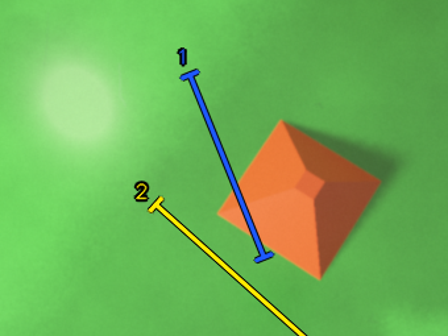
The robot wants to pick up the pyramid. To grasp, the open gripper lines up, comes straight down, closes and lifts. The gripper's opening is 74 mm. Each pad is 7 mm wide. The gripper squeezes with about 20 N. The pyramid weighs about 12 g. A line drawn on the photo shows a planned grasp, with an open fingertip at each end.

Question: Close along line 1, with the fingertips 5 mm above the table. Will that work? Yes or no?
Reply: No
